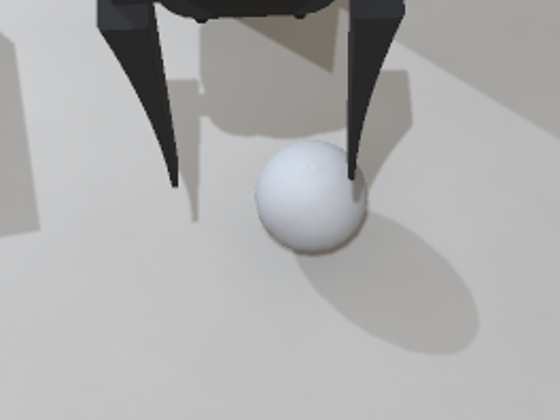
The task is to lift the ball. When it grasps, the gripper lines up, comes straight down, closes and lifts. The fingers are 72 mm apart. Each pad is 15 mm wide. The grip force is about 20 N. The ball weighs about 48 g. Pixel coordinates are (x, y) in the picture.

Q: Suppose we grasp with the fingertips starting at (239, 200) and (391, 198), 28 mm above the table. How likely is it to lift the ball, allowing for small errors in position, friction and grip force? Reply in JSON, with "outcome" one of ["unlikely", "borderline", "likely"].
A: {"outcome": "likely"}
